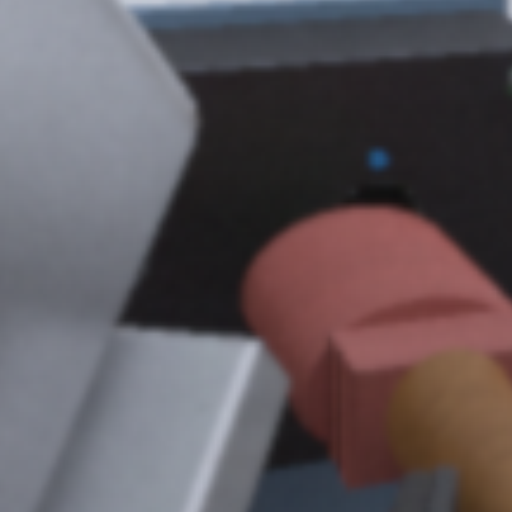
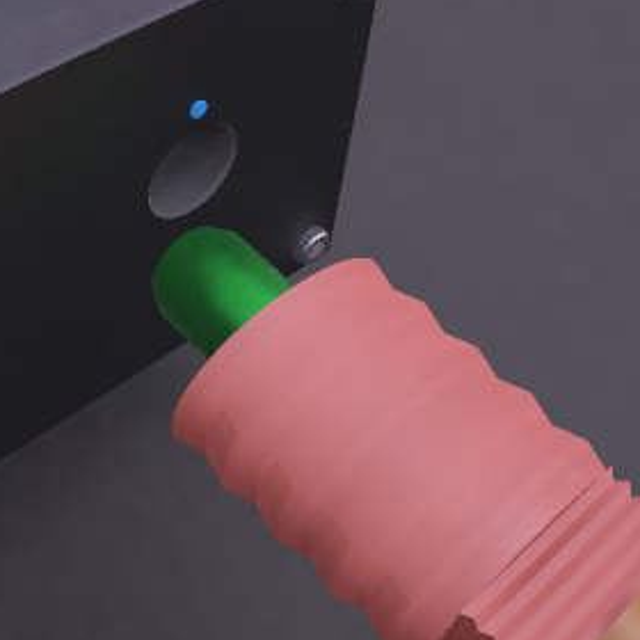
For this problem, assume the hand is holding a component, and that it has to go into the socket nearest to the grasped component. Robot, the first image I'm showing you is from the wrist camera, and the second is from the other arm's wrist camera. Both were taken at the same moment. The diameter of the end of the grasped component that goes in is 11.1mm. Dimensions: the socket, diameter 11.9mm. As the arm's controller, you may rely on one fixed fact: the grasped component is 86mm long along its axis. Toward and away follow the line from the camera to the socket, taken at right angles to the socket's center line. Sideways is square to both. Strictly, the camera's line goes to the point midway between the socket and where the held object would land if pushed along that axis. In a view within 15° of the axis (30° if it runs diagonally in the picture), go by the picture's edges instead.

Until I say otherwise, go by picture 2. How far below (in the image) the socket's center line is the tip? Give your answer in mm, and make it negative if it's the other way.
7.7
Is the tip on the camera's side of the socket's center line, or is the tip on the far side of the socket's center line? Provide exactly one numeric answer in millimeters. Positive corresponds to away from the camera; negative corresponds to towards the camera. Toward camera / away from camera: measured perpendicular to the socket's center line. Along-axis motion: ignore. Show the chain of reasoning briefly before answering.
Picture 2: tip at x=184, y=261, socket at x=193, y=170
Picture 1: tip at x=327, y=250, socket at x=378, y=225
Let g be the gap along the axis, d the offset away from picture 2's camera, and s the offset downward in picture 2
s ≈ 7.7 mm
In picture 2 it looks 5.3 mm out along the axis: 0.85 g + 0.53 d - 0.02 s = 5.3
In picture 1 it looks -2.3 mm out along the axis: 0.37 g + 0.92 d - 0.11 s = -2.3
Solving: g = 9.9 mm, d = -5.6 mm
Answer: -5.6
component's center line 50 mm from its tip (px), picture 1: x=436, y=396
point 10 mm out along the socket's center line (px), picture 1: x=396, y=246
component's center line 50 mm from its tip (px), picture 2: x=558, y=603
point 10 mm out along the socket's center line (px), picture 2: x=254, y=223
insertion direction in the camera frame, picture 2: [-0.65, -0.58, 0.50]
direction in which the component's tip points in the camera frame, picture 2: [-0.65, -0.58, 0.49]
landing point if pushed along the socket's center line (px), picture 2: x=125, y=205
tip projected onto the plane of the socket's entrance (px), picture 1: x=311, y=228
